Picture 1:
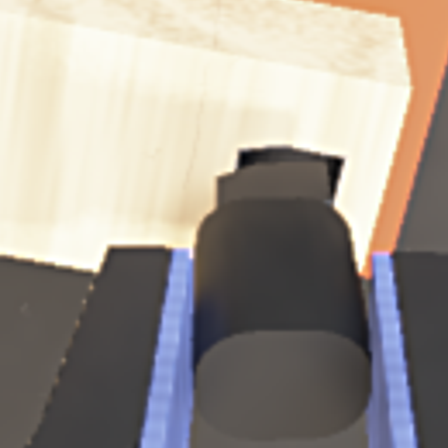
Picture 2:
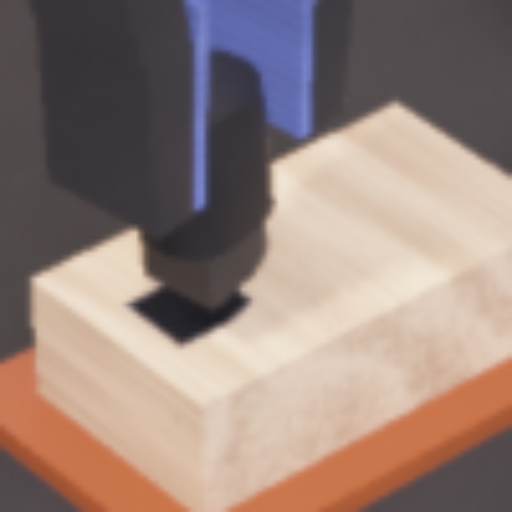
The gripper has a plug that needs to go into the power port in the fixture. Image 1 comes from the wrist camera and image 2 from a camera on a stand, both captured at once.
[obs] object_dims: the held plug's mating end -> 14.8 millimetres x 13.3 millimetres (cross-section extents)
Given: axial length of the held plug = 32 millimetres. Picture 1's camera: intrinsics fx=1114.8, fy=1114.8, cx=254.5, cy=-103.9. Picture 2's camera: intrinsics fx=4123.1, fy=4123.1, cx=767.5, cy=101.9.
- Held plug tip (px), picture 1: [270, 203]
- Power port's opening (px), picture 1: [284, 187]
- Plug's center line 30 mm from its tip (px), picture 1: [282, 370]
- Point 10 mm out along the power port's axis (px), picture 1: [283, 231]
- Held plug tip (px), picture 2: [211, 267]
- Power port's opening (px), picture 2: [192, 305]
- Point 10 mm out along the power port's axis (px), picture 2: [191, 250]
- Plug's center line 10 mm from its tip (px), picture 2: [206, 213]
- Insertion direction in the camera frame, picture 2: [-0.06, 0.83, 0.56]
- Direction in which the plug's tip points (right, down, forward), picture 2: [-0.01, 0.80, 0.61]
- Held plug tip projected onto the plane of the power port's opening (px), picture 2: [212, 305]
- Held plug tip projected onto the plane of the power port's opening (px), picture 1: [271, 173]
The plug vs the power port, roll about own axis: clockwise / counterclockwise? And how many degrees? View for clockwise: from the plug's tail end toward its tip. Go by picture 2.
Counterclockwise, 10°
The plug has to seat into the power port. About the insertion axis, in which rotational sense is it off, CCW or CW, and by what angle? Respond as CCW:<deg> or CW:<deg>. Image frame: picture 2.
CCW:10
